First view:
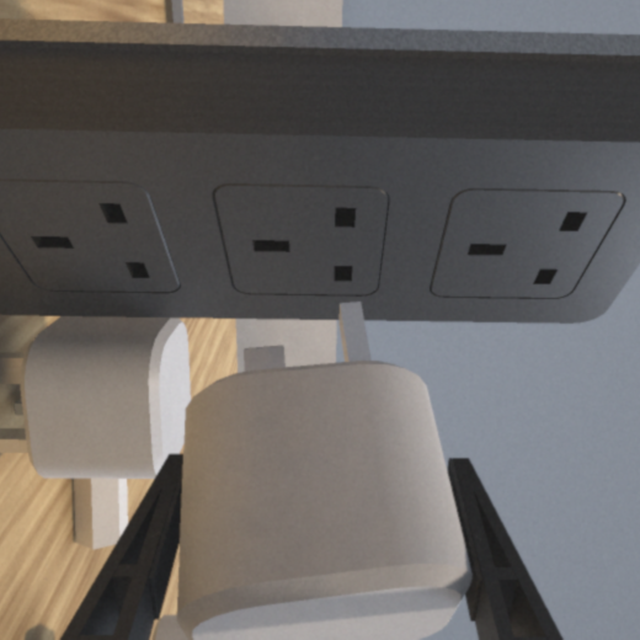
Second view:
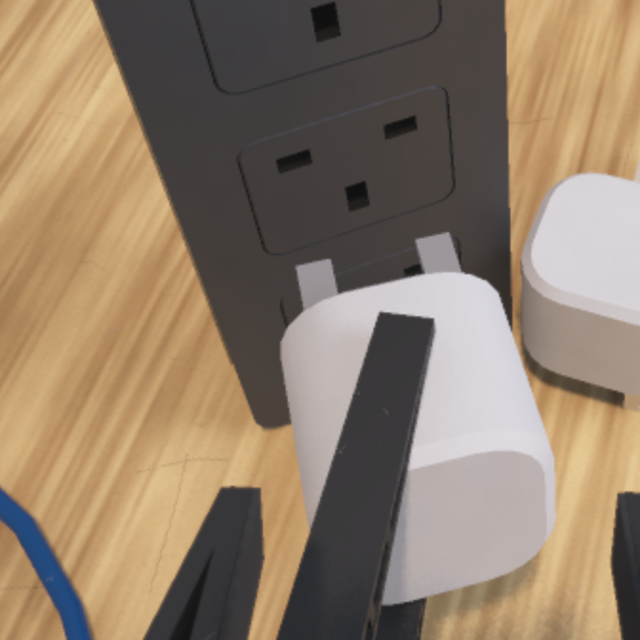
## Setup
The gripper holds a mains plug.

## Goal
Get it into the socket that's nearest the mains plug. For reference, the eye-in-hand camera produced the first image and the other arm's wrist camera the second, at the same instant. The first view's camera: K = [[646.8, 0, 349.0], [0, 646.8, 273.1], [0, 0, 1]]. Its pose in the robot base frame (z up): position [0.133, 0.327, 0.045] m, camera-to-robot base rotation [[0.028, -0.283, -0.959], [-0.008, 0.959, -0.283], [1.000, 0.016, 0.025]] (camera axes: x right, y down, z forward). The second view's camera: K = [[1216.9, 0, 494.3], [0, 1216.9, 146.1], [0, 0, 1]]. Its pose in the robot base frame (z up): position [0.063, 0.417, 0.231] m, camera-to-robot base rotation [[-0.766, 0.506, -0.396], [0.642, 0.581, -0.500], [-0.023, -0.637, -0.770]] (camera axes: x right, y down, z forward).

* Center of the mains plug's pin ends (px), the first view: [301, 347]
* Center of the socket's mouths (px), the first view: [303, 246]
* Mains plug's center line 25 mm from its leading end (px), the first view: [312, 462]
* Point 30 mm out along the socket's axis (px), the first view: [297, 362]
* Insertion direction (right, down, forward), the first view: [0.00, -0.83, 0.56]
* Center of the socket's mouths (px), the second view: [353, 174]
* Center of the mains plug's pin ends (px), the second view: [379, 288]
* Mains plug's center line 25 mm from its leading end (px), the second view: [406, 394]
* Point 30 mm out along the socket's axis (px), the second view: [402, 288]
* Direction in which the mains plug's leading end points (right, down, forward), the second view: [-0.25, -0.66, 0.71]
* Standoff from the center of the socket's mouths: 28.7 mm
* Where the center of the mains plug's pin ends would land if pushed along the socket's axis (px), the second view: [334, 178]
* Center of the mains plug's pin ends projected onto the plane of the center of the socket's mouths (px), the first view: [306, 236]
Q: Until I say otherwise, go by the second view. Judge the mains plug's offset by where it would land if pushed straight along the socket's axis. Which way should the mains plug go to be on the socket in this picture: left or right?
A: right
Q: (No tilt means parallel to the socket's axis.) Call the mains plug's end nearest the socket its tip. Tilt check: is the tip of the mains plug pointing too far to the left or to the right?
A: right
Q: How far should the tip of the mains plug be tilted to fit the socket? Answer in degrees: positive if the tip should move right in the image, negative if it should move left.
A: -6°
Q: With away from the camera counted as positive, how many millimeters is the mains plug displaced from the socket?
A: -1.3 mm
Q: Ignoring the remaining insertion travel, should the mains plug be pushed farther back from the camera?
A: Yes.
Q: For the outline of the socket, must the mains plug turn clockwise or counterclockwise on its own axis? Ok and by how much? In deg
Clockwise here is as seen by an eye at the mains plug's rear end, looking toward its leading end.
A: 1° counterclockwise
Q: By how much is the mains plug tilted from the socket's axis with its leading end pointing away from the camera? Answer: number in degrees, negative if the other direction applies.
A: +8
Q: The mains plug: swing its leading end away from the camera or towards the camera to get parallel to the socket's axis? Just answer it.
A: Towards
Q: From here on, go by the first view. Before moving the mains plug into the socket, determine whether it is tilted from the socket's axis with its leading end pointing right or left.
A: Left
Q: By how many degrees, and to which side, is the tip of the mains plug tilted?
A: 7° to the left
